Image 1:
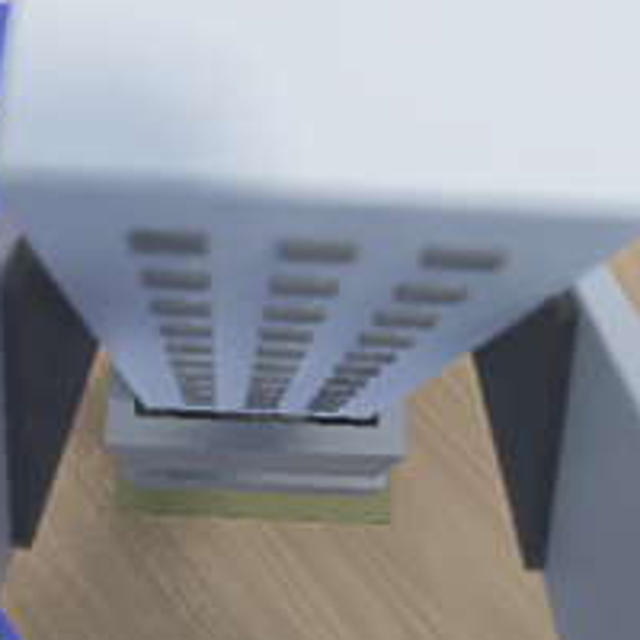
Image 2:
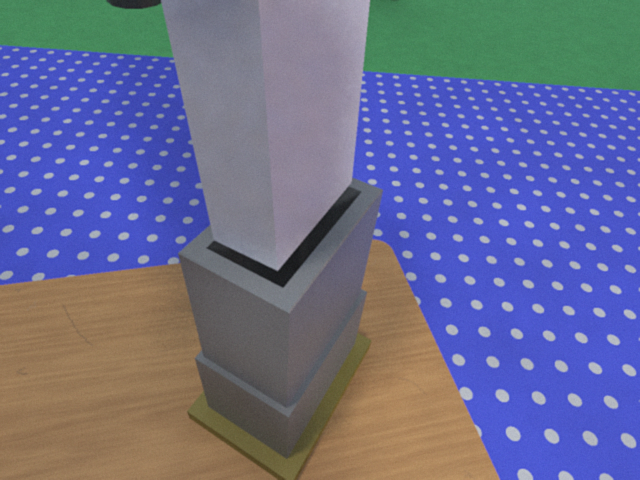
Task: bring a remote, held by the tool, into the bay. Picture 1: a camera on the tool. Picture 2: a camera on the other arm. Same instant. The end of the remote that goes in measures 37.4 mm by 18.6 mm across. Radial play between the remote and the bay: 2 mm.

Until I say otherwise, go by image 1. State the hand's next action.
It's lined up and straight, so push it straight in.
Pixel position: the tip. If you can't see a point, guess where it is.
(260, 356)
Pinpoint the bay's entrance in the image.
(259, 354)
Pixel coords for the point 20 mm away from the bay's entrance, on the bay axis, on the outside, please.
(260, 332)
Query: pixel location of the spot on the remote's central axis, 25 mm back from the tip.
(266, 334)
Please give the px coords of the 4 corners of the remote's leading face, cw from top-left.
(159, 300), (366, 311), (364, 413), (150, 403)
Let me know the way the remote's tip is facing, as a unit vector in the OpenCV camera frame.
[-0.06, 0.36, 0.93]
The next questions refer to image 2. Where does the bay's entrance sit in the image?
(290, 217)
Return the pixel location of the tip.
(287, 211)
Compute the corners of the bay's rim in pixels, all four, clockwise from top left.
(205, 248), (295, 164), (361, 191), (283, 288)
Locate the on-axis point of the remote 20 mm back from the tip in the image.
(285, 147)
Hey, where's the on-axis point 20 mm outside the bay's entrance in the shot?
(291, 155)
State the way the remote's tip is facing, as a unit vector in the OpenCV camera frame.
[-0.01, 0.70, 0.72]
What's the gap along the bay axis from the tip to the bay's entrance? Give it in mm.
2.1 mm
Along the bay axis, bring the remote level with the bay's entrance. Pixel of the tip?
(287, 216)
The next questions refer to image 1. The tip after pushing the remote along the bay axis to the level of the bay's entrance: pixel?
(260, 358)
